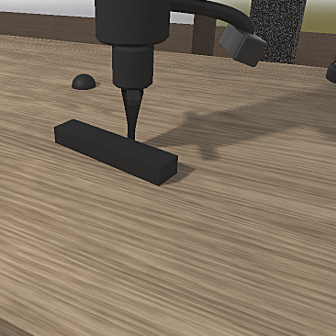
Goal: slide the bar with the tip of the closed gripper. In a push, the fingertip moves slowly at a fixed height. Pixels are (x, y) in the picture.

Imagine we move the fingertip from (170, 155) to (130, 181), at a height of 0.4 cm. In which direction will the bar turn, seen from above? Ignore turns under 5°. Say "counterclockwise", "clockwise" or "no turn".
clockwise
